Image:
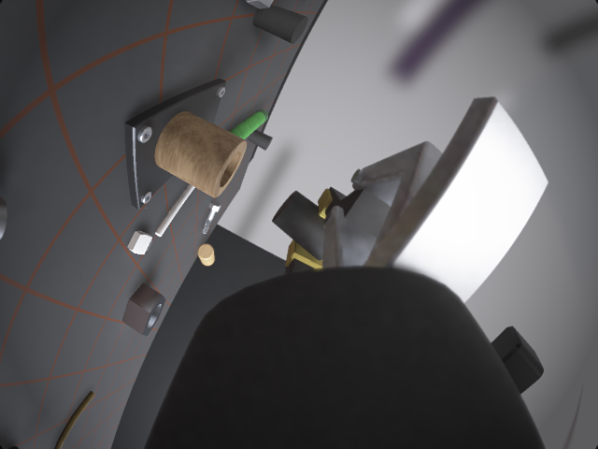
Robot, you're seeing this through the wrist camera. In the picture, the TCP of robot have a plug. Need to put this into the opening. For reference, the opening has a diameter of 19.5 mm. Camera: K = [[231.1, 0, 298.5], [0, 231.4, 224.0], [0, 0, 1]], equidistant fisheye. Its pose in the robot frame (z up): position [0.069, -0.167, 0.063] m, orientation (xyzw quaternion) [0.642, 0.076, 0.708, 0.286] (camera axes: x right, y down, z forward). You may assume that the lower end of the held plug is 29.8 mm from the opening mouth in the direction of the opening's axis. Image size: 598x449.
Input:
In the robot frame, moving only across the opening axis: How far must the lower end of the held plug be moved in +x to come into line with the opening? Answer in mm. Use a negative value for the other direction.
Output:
10

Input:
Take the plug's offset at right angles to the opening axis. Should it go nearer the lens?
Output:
No

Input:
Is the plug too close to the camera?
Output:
Yes.

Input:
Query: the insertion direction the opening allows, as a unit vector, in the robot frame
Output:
[0.00, 0.00, -1.00]

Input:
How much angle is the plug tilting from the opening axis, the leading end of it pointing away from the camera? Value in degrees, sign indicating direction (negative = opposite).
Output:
-3

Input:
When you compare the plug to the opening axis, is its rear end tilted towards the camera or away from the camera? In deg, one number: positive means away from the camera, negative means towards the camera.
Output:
3

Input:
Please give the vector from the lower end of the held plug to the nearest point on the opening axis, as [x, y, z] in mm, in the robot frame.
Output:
[9.5, 0.8, 0.0]

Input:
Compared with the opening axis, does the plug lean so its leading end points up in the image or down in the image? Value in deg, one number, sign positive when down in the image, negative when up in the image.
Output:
-9

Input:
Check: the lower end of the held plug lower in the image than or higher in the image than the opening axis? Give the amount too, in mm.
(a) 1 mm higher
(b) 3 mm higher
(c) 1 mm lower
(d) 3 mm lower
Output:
d

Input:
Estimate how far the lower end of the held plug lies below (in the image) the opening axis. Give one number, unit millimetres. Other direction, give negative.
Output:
3
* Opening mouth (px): (230, 169)
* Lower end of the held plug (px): (284, 205)
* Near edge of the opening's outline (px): (226, 166)
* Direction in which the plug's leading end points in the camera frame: [-0.77, -0.60, -0.22]
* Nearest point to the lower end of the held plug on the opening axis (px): (285, 199)
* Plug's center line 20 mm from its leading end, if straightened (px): (323, 227)
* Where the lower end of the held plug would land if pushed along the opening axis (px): (223, 172)
